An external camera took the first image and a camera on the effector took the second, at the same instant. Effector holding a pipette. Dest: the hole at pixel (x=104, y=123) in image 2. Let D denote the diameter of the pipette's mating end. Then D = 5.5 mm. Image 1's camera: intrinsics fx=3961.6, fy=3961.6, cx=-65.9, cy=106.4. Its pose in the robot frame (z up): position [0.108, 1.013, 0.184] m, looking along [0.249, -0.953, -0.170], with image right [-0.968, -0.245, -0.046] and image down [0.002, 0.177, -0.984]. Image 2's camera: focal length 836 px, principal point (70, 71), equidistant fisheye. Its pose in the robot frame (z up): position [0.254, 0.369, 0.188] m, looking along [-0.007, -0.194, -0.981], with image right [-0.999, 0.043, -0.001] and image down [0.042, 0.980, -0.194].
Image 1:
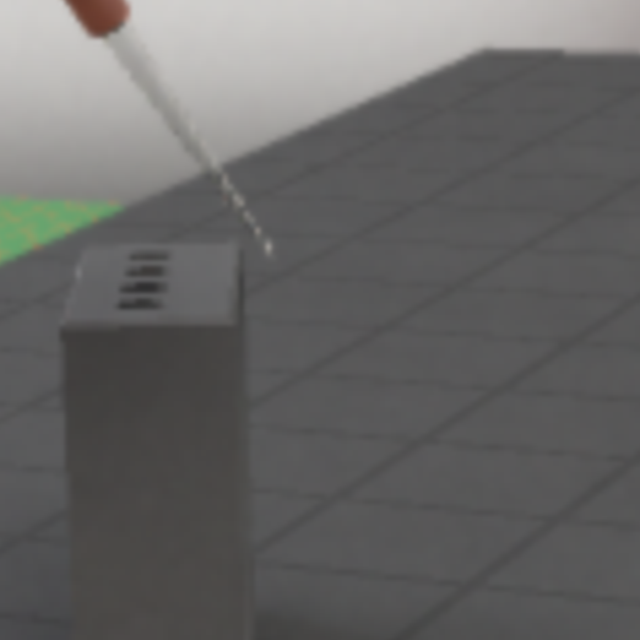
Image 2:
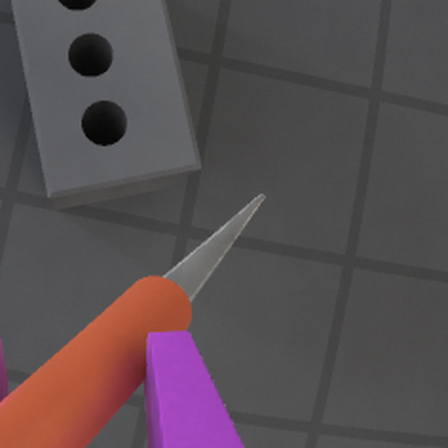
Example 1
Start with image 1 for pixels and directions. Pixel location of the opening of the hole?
(140, 304)
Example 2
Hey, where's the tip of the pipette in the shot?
(273, 259)
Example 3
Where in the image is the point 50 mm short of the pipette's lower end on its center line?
(114, 28)
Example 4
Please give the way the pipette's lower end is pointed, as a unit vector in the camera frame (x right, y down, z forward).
[0.55, 0.78, 0.30]
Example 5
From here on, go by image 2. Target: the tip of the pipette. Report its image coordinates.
(261, 196)
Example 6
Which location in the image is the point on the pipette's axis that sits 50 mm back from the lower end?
(162, 304)
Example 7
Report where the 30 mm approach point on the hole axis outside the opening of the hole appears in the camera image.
(112, 97)
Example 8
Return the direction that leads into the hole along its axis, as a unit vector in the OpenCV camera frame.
[0.00, 0.19, 0.98]
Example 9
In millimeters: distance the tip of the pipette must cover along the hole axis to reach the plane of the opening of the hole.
11.9 mm
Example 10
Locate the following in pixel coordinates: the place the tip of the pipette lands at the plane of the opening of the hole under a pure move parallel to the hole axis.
(247, 199)
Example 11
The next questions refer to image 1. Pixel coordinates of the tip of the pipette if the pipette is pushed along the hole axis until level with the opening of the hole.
(276, 327)
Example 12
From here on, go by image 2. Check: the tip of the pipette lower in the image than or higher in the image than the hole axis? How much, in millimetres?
Lower, 15.0 mm
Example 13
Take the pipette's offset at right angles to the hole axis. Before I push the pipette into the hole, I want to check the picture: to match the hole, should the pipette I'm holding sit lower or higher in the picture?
higher
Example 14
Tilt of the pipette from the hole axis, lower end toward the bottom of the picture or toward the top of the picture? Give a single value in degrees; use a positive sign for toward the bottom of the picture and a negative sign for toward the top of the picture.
-18
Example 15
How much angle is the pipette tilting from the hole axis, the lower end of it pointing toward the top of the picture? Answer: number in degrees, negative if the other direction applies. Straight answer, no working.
18
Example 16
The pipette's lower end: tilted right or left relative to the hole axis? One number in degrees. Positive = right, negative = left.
27
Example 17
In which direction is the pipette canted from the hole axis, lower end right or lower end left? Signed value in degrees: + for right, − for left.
27
